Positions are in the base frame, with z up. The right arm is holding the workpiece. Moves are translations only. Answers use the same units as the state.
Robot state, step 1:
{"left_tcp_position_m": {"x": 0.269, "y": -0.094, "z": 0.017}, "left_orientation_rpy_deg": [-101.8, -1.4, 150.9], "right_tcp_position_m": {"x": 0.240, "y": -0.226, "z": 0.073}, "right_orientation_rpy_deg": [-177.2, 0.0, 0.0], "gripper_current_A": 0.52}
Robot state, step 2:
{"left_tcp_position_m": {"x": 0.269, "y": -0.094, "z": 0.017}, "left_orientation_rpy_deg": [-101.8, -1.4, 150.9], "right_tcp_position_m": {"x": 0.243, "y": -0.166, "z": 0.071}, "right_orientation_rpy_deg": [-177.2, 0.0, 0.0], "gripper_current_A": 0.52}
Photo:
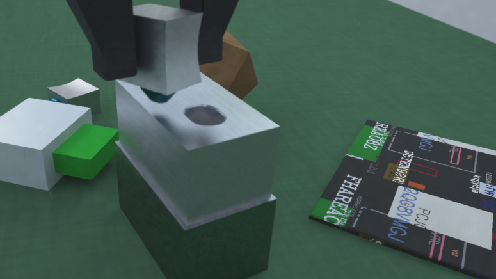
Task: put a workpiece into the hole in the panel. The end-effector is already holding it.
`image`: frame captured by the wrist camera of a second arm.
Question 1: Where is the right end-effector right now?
{"x": 0.243, "y": -0.166, "z": 0.071}
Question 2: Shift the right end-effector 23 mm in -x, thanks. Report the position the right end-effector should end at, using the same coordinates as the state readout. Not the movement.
{"x": 0.220, "y": -0.166, "z": 0.071}
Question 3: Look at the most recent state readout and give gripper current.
0.52 A
